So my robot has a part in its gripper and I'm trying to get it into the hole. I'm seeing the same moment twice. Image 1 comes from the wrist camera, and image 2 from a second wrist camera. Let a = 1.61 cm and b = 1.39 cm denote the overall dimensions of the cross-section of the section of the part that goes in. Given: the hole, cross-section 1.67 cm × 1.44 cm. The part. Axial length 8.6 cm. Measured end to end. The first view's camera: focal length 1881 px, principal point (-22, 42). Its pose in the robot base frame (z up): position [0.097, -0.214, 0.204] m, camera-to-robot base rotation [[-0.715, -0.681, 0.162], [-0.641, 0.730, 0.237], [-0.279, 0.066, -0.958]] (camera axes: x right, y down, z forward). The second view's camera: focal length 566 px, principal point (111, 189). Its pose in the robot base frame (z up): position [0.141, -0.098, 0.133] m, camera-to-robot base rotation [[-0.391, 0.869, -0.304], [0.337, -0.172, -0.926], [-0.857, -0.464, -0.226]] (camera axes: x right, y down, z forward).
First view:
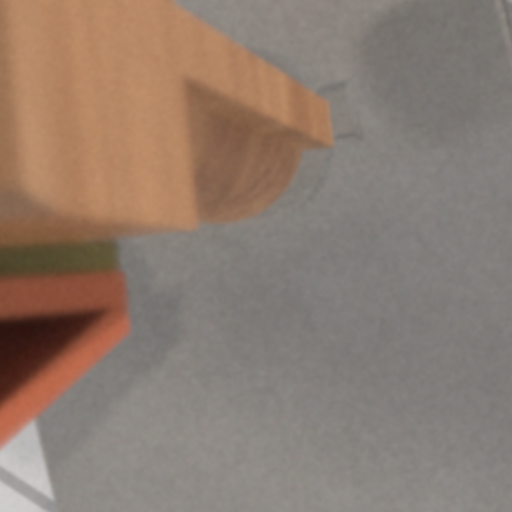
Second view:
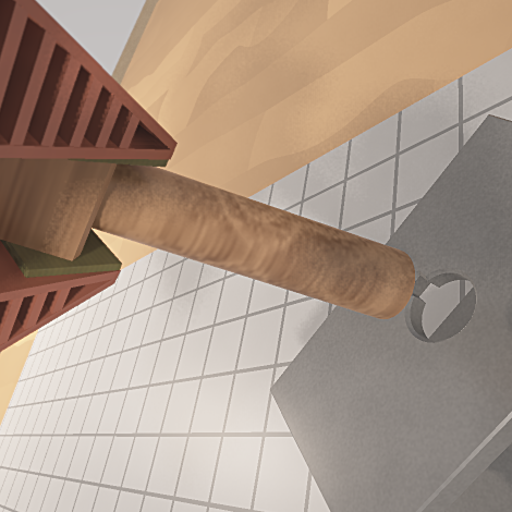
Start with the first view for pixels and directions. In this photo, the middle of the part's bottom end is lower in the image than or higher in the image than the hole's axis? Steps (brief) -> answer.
Leading end at (217, 137), hole at (243, 137)
Gap along the axis ≈ 12.2 mm
Pushed straight in, it lands at (239, 121)
Its miss has a component of 15.6 px toward the top of the picture
Scale that way ≈ 11.45 px/mm
Offset = 15.6 / 11.45 = 1.4 mm
Final answer: Higher
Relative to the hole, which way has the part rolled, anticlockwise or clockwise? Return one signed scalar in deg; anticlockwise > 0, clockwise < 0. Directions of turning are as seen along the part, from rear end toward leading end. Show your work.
Across its leading end, its midline runs from (208, 53) to (226, 222)
Matched to the hole, that would run from (198, 55) to (235, 221)
So it's rolled about 6° clockwise
Final answer: -6
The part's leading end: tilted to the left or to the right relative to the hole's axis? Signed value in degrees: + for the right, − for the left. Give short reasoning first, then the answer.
Leading end at (217, 137)
50 mm back along its center line: (46, 76)
If it were straight, that would be at (74, 241)
The difference has a component of 32.5 px to the left
At about 17.56 px/mm, that's 32.5 / 17.56 = 1.9 mm
Its rear end leans asin(1.9 / 50) = 2° that way, so its leading end points to the right
Final answer: 2
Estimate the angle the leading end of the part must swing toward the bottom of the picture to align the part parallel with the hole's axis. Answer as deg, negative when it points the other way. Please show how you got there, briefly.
Leading end at (217, 137)
50 mm back along its center line: (46, 76)
If it were straight, that would be at (74, 241)
The difference has a component of 161.7 px toward the top of the picture
At about 17.93 px/mm, that's 161.7 / 17.93 = 9.0 mm
Its rear end leans asin(9.0 / 50) = 10° that way, so its leading end points toward the bottom of the picture
Final answer: -10
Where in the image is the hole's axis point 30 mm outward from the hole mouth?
(182, 185)
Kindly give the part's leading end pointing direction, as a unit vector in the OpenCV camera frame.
[0.31, 0.12, 0.94]
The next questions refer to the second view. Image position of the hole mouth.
(438, 304)
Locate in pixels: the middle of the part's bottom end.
(388, 283)
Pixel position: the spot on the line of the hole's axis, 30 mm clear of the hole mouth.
(321, 236)
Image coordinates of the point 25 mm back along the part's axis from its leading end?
(273, 246)
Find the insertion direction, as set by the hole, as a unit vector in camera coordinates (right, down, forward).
[0.86, 0.46, 0.23]
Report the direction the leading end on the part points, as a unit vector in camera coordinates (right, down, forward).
[0.94, 0.31, 0.17]
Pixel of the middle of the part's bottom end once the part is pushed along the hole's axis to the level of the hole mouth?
(434, 310)
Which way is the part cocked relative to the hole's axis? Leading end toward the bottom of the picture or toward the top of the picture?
Up
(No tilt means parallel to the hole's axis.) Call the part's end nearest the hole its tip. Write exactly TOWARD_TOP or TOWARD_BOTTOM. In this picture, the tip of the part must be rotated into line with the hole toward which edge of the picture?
TOWARD_BOTTOM
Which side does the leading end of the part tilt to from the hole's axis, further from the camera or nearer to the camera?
Nearer
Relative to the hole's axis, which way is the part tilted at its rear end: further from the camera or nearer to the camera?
Further
